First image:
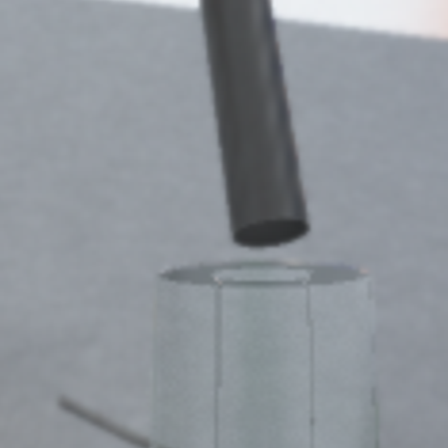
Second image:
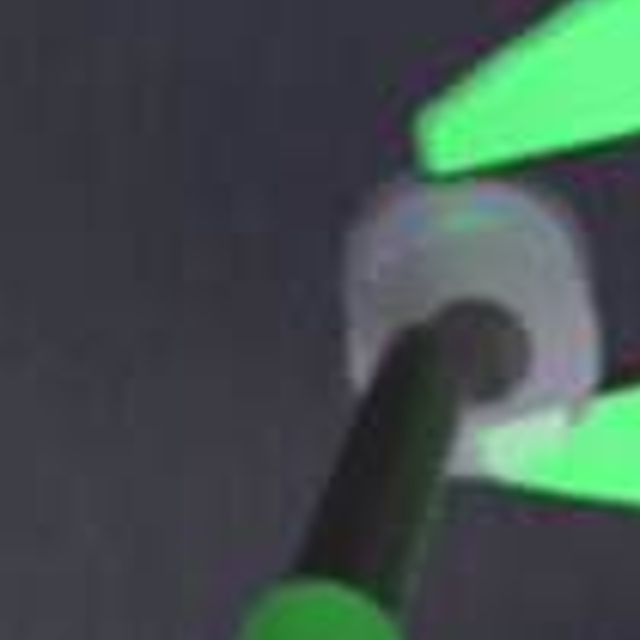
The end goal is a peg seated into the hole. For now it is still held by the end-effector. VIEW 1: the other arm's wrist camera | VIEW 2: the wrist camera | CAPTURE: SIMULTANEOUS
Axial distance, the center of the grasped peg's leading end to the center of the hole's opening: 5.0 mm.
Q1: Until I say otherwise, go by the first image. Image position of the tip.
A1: (271, 233)
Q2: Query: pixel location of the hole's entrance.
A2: (263, 274)
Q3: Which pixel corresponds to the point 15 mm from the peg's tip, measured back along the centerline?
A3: (252, 113)
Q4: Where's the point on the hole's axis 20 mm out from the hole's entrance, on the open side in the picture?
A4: (262, 94)
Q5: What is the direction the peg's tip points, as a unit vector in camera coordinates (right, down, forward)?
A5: [0.13, 0.84, -0.53]
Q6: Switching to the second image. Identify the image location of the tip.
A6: (426, 368)
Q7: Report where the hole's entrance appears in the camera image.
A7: (473, 354)
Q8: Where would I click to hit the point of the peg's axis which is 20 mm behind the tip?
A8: (387, 478)
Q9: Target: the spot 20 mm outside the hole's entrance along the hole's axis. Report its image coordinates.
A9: (480, 425)
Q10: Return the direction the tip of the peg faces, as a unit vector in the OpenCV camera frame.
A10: [0.25, -0.24, 0.94]
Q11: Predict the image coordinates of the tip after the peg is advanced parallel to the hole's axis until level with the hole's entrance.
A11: (426, 351)
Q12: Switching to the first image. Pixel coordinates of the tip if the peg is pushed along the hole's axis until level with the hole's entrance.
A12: (271, 279)
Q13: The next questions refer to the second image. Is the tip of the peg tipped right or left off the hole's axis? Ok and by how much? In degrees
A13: 10° right
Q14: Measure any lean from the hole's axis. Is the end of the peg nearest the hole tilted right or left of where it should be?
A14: right
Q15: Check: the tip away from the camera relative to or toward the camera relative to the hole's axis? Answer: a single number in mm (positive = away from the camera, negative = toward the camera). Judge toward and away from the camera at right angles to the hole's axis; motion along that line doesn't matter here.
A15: -0.4
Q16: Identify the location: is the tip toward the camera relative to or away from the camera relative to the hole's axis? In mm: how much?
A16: 0.4 mm toward
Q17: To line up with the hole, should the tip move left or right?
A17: right
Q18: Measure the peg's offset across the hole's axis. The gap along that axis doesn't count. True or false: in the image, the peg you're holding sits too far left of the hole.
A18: True
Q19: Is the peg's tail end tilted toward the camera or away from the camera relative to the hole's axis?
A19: away
